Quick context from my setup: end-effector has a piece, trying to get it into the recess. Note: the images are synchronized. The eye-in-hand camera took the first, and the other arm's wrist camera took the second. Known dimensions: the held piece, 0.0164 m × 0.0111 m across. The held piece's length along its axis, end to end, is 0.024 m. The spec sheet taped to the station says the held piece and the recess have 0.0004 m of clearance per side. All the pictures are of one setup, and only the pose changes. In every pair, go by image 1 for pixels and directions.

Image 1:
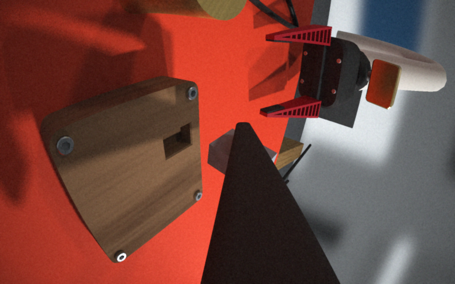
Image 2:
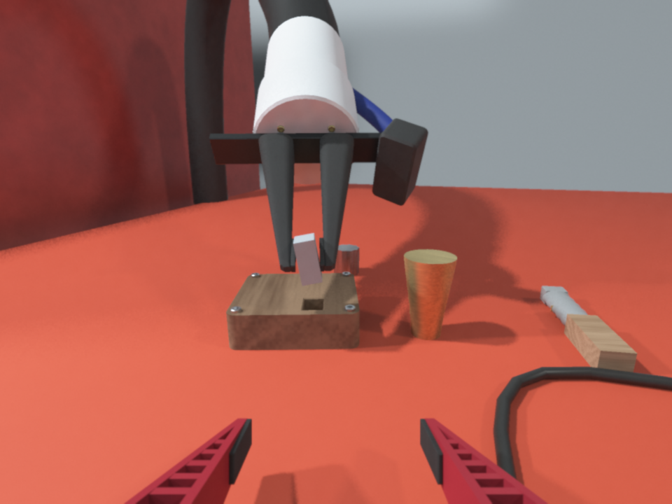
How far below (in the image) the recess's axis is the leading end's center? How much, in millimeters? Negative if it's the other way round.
-5.6

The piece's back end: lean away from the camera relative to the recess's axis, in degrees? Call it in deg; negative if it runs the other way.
5.8

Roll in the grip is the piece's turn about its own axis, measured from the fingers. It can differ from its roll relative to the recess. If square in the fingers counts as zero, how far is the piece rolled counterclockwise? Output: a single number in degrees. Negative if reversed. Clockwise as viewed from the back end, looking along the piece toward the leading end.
-0.1

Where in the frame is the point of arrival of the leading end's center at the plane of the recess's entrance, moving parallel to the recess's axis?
(190, 133)

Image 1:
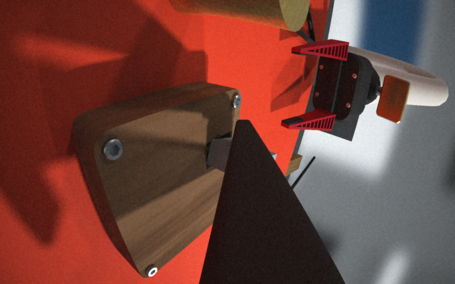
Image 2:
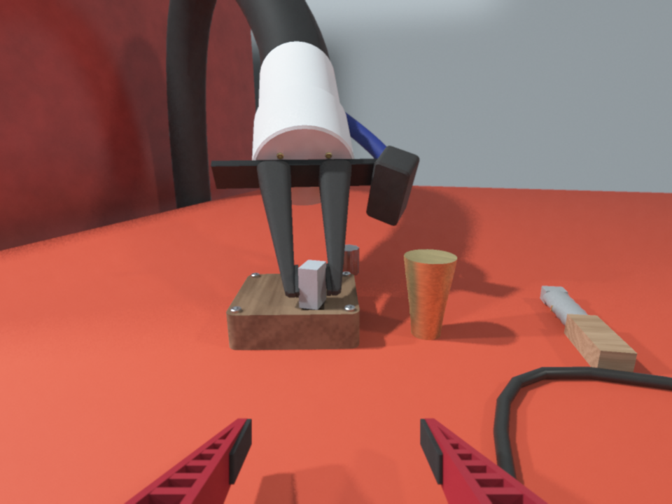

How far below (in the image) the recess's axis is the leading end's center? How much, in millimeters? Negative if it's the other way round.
0.2

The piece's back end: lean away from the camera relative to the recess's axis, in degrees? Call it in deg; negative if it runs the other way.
-0.3

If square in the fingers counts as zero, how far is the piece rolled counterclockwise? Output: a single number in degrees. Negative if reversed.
-22.6

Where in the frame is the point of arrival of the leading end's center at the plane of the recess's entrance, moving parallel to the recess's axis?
(219, 149)

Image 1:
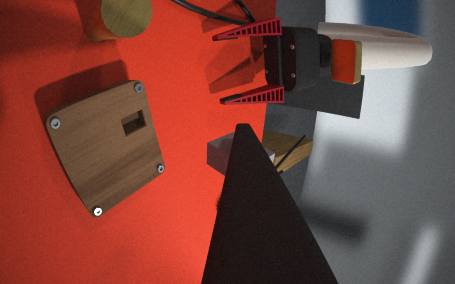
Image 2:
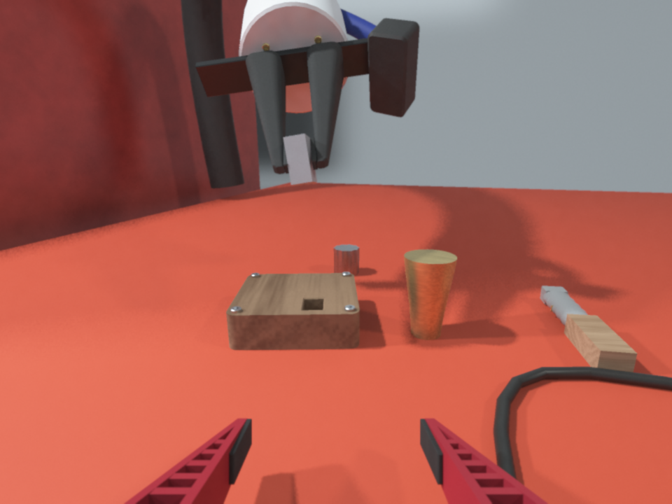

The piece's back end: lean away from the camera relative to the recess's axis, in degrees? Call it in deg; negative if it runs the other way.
-1.4

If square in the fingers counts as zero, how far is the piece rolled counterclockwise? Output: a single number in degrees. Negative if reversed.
-5.6

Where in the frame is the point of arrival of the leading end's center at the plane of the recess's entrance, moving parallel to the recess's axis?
(140, 123)

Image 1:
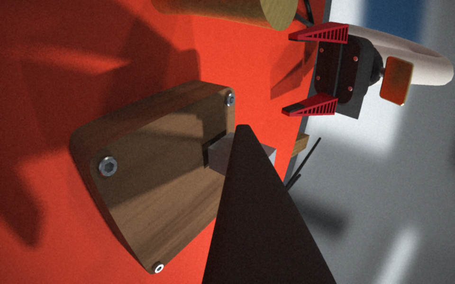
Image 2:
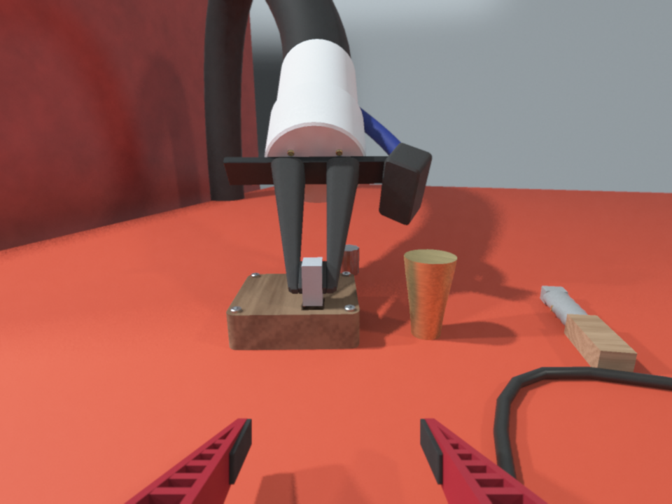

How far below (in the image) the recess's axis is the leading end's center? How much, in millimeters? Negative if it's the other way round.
0.0

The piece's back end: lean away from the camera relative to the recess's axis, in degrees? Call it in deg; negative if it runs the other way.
0.0

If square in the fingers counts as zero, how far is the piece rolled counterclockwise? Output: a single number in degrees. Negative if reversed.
0.0

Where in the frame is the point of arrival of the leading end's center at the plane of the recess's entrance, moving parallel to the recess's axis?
(216, 148)

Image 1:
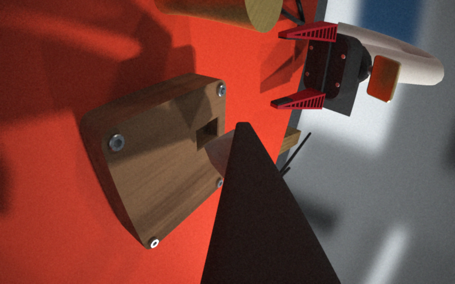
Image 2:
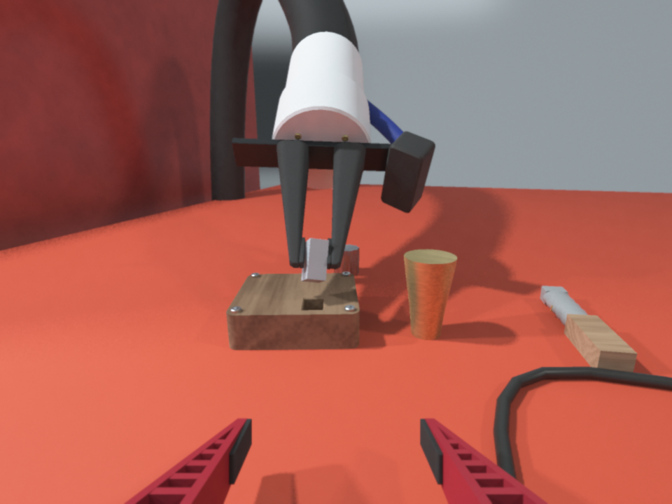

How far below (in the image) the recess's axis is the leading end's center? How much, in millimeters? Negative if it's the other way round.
3.2

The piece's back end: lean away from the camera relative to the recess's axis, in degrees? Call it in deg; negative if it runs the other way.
-23.5

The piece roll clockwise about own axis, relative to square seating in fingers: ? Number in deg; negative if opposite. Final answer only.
-15.3

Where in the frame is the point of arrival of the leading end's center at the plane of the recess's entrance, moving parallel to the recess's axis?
(202, 137)
